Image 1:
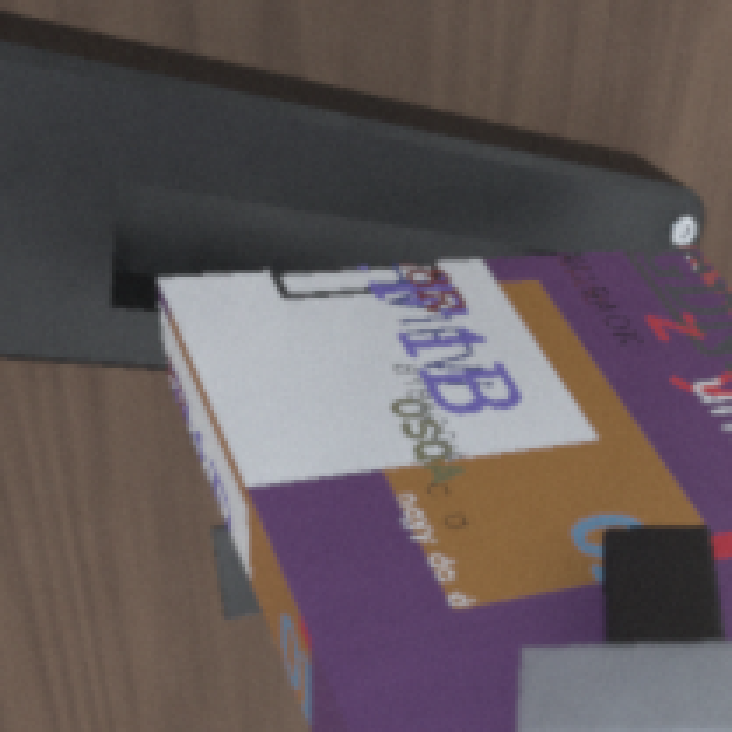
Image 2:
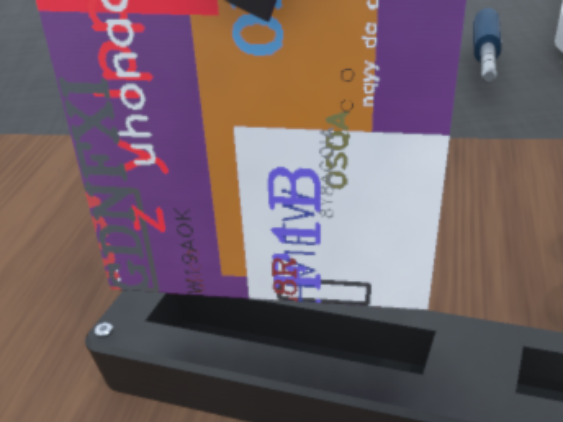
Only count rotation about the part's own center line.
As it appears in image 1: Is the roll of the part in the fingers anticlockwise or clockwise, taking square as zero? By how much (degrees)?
Clockwise, 9.4°

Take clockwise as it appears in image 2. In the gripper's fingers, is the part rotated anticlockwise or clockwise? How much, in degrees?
Clockwise, 9.4°

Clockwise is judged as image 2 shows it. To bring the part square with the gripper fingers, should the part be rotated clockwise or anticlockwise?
Anticlockwise

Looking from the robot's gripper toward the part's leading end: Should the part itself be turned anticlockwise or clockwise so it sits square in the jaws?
Anticlockwise
